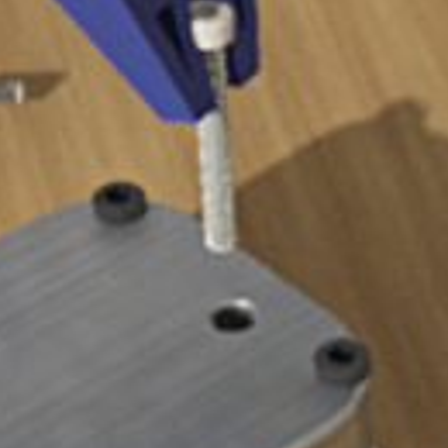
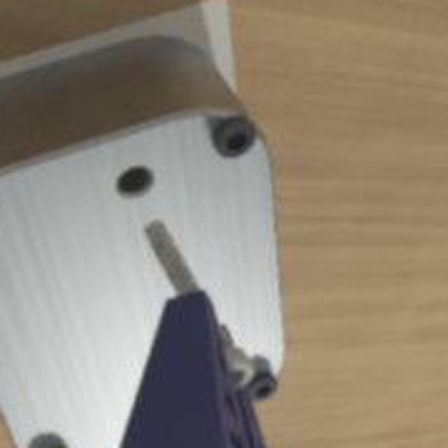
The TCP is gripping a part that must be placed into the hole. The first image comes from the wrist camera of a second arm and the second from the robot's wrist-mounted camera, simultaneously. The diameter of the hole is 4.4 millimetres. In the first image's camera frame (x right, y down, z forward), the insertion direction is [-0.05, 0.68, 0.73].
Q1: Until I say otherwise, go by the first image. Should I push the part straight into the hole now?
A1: Yes. It's lined up and straight, so guide it straight in.
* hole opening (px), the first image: (232,315)
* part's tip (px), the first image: (221,242)
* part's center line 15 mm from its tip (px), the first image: (213,116)
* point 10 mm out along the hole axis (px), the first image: (225,238)
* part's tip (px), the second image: (154,228)
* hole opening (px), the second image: (135,182)
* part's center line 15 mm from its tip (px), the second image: (197,307)
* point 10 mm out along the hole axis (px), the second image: (160,230)
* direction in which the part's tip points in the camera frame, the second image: [-0.36, -0.63, 0.69]
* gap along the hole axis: 9.3 mm
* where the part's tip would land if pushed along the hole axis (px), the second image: (131,184)
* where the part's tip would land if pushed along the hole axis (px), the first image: (228,313)
